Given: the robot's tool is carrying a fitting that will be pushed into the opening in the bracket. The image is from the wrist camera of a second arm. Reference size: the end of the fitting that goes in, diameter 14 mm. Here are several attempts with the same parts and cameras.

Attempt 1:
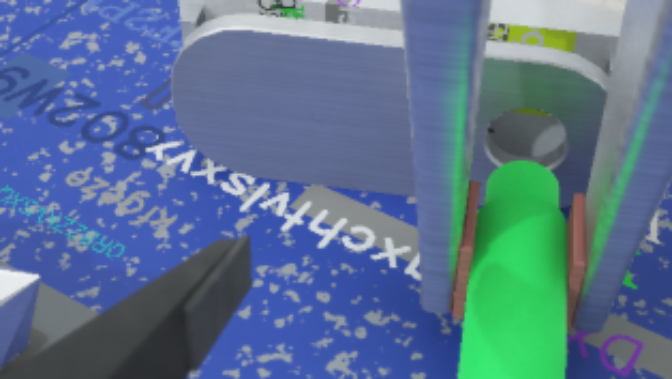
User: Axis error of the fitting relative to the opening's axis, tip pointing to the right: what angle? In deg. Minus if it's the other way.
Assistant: 0
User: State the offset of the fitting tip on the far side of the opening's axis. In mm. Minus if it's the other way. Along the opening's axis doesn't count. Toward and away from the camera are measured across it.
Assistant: 3.0
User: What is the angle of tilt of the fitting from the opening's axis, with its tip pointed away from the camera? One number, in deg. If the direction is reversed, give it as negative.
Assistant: 0
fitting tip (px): [522, 186]
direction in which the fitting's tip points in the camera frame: [0.12, -0.66, 0.74]

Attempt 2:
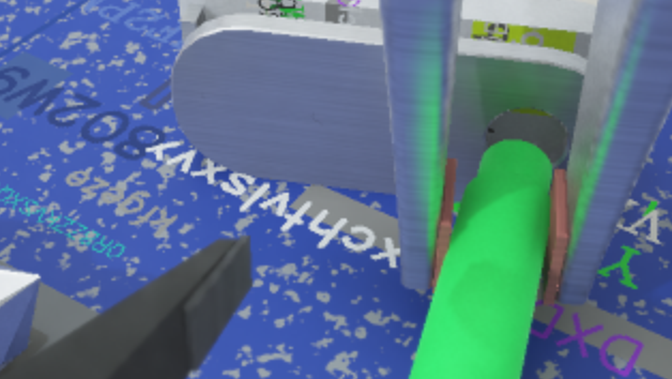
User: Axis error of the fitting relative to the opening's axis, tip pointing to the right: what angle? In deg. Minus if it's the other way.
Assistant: 7
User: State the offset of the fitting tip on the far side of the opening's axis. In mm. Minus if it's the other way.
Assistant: 1.5
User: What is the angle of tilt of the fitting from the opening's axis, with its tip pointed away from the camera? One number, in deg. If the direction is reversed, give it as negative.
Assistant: -1
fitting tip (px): [517, 166]
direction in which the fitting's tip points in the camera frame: [0.23, -0.66, 0.71]

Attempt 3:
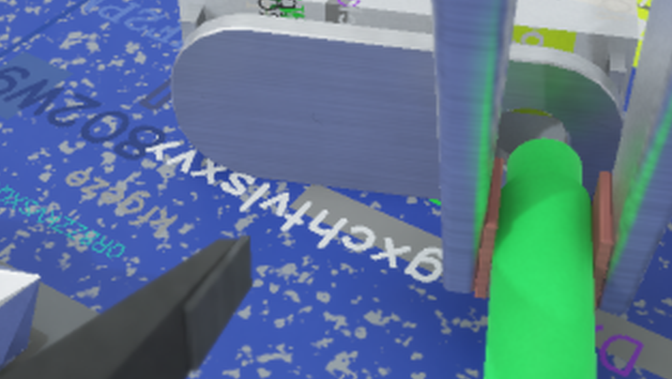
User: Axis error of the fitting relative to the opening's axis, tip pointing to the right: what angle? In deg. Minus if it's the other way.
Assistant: -1
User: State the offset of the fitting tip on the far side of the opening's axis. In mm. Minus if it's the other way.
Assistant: -2.3
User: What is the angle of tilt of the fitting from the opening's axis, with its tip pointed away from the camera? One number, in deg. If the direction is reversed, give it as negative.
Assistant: 0
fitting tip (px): [544, 165]
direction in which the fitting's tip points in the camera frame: [0.11, -0.66, 0.74]
